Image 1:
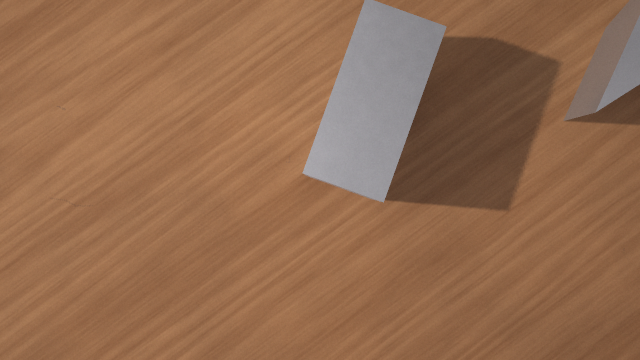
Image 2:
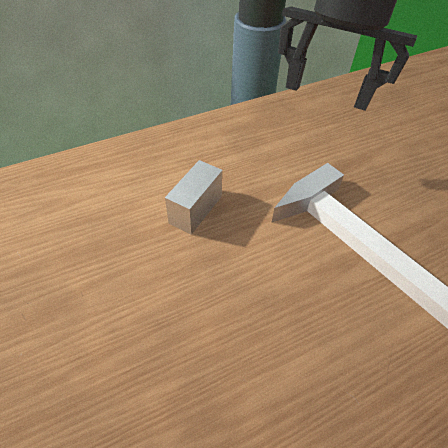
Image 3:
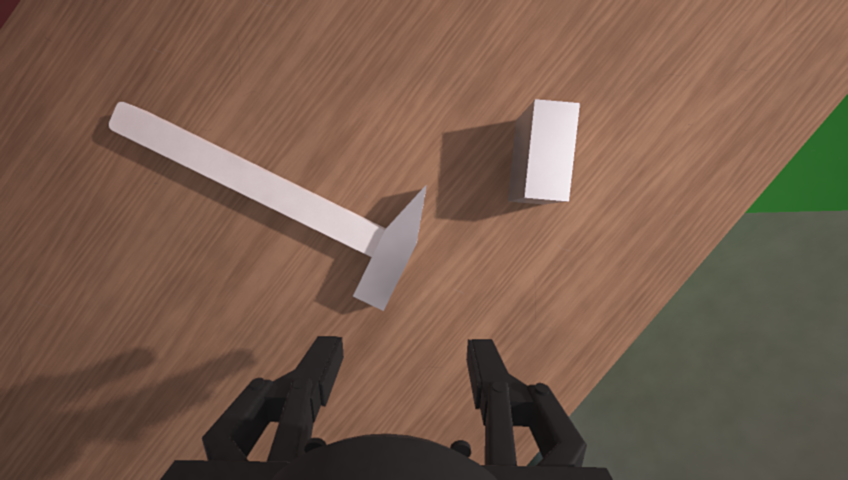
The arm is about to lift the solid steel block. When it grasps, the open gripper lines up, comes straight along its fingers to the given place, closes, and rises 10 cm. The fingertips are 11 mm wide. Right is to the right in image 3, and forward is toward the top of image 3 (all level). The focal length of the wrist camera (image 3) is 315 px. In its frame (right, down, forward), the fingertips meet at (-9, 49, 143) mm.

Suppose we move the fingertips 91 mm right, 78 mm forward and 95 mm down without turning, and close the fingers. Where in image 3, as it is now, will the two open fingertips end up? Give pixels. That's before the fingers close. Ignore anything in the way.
(497, 192) and (573, 193)

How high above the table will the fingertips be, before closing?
10 mm

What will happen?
It's held firmly, and lifts cleanly.

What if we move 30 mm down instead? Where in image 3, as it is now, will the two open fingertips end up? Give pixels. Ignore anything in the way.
(357, 324) and (459, 326)

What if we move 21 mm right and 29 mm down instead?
(395, 326) and (498, 328)

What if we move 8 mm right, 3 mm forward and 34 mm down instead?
(373, 317) and (473, 319)

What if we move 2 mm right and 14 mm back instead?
(348, 376) and (471, 378)

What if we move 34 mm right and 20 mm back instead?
(419, 389) and (541, 391)

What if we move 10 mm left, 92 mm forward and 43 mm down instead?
(342, 160) and (440, 162)

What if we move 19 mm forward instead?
(342, 304) and (467, 307)

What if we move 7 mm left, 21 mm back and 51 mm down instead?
(352, 346) and (443, 348)
